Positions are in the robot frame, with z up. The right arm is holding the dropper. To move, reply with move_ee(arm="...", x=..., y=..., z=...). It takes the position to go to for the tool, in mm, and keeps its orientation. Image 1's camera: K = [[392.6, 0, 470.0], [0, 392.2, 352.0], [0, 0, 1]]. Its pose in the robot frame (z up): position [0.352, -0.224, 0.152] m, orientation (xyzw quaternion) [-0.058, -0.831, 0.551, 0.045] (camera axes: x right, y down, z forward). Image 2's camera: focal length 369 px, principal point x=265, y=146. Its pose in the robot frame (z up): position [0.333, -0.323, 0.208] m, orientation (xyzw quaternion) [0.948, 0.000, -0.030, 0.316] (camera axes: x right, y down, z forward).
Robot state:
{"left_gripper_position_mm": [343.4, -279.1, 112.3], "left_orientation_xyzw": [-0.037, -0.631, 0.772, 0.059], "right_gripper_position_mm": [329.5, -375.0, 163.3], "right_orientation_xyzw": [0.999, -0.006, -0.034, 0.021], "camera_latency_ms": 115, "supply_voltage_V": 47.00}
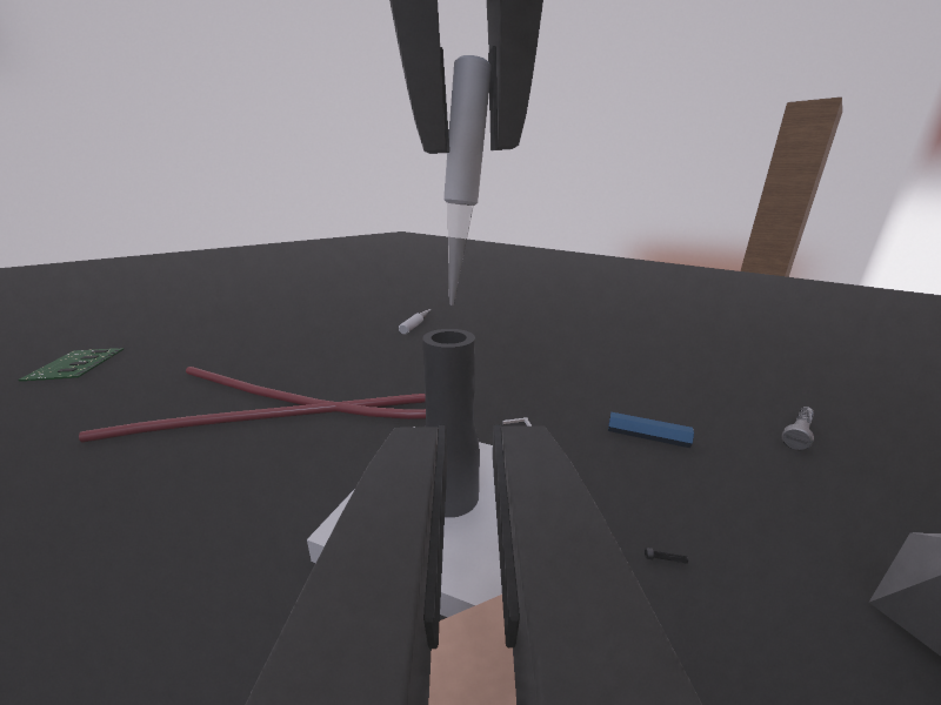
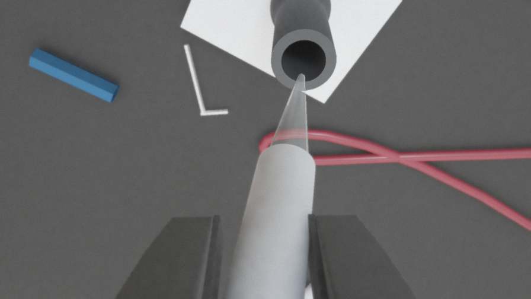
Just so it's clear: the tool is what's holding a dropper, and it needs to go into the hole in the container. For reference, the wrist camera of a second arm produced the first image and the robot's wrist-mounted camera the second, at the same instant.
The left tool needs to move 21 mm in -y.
move_ee(arm="left", x=343.4, y=-300.1, z=112.3)
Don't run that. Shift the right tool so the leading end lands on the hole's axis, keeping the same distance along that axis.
move_ee(arm="right", x=330.5, y=-376.7, z=163.3)
